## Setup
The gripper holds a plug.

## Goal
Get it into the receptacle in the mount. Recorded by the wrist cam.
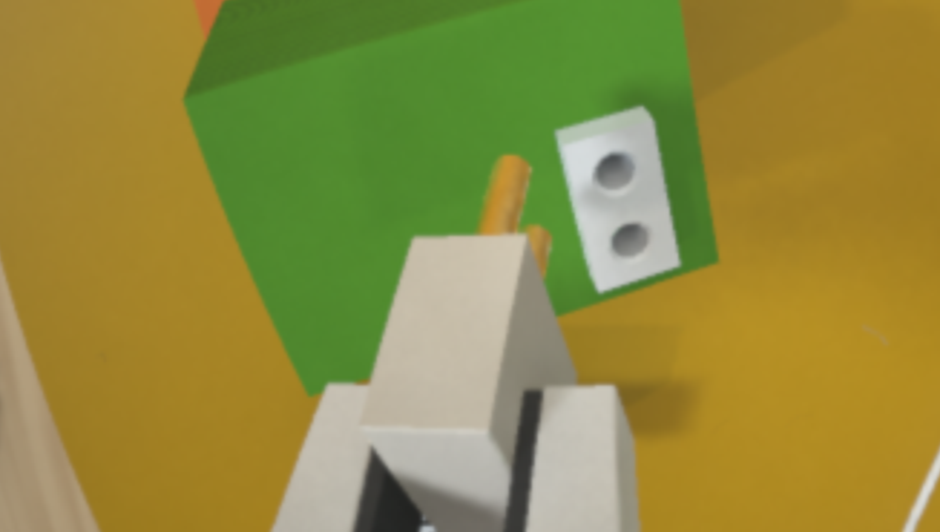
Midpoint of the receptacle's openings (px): (624, 209)
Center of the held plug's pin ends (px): (523, 204)
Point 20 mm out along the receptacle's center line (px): (668, 280)
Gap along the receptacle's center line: 11.6 mm
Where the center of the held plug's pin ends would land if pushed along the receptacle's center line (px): (508, 165)
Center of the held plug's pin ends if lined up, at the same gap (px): (648, 248)
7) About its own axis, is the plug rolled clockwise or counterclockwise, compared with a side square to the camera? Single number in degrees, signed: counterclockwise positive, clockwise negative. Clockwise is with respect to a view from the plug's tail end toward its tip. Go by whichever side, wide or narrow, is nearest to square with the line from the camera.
+23
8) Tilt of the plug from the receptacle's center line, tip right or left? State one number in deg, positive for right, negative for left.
+26
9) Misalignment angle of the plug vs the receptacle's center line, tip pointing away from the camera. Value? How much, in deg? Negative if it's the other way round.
-8
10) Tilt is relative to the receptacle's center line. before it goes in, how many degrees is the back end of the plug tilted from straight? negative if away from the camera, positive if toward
-8°
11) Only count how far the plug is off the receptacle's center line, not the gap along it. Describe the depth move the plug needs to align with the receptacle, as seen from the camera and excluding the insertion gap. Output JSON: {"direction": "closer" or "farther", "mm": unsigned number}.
{"direction": "farther", "mm": 15.0}
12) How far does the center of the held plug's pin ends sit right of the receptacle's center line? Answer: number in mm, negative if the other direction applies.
-12.0
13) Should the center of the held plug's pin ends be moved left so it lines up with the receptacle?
No
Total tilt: 28°
